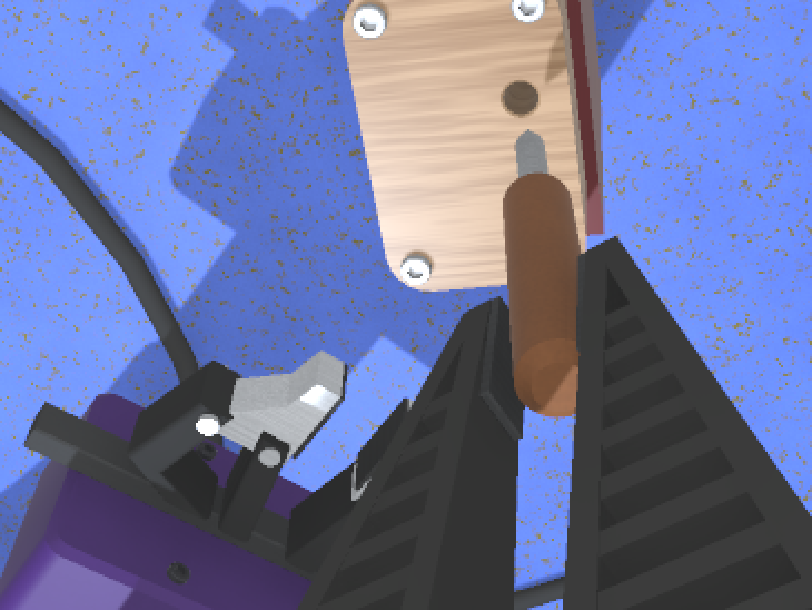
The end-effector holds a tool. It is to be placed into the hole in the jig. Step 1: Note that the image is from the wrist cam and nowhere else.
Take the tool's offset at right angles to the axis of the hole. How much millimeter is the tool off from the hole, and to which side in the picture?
2.0 mm to the right
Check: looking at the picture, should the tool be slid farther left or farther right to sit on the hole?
Farther left
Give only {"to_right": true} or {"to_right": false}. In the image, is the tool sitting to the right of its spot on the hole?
{"to_right": true}
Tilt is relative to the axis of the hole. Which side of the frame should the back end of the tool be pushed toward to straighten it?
Left
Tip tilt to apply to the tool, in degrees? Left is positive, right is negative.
-4°
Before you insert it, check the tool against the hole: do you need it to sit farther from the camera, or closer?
Closer
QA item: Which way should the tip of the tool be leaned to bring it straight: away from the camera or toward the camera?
The tip should be leaned 3° toward the camera.
